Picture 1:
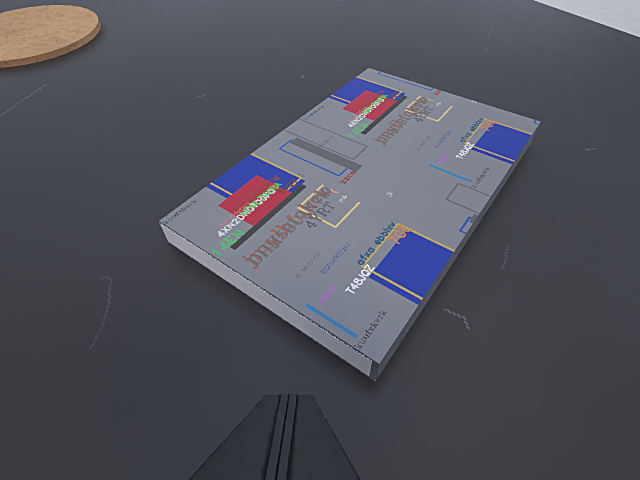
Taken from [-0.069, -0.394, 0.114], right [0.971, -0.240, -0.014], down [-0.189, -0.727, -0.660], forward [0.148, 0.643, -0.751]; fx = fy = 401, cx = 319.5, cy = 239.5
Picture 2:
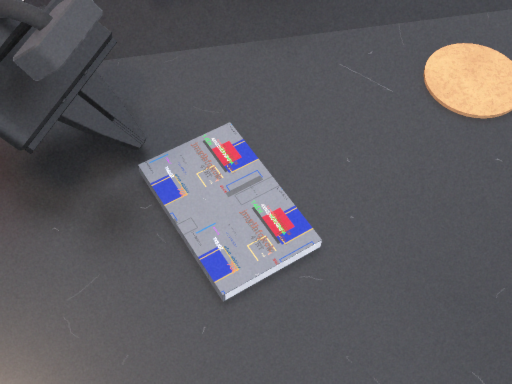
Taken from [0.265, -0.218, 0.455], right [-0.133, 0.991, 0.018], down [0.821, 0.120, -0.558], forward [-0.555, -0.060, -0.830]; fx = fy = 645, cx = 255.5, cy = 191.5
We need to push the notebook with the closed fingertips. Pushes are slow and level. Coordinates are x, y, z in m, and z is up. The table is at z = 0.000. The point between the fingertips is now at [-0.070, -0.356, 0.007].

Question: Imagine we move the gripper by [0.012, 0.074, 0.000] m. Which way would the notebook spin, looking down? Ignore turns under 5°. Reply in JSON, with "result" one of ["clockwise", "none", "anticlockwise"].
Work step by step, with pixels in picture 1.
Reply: The push goes from [289, 404] to [284, 205].
In picture 1, it goes mostly up.
The center of mass is at [370, 177].
The push's line passes left of the center of mass.
Pushing up, left of the center of mass, turns it clockwise.
Answer: {"result": "clockwise"}
